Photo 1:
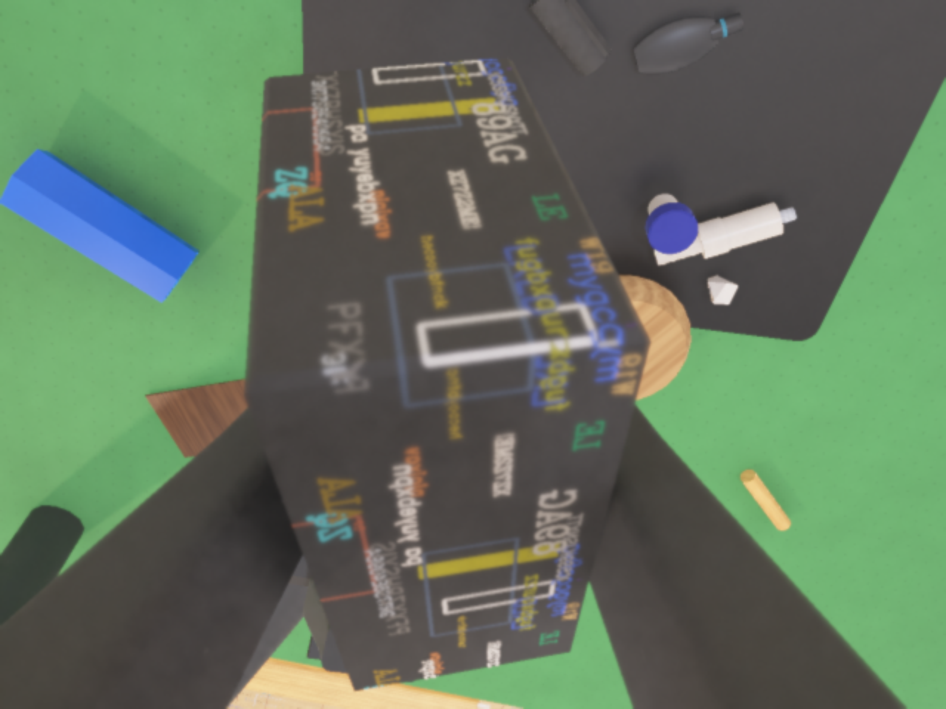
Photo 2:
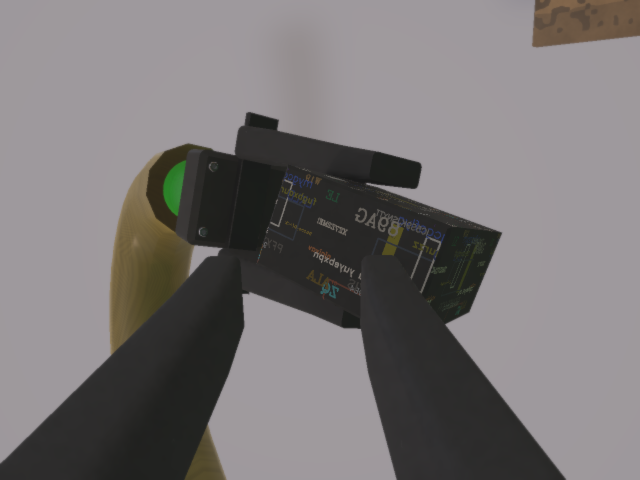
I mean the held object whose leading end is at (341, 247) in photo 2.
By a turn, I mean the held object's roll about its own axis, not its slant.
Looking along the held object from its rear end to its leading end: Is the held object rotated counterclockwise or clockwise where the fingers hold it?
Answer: counterclockwise
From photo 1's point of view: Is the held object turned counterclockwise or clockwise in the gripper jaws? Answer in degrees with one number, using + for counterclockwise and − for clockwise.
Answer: 10
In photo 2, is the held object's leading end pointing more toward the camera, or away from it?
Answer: toward
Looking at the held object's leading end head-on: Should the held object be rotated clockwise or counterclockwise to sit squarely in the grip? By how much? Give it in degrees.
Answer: 10 degrees counterclockwise
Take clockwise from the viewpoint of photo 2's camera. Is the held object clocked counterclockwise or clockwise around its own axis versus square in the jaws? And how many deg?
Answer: 10 degrees clockwise
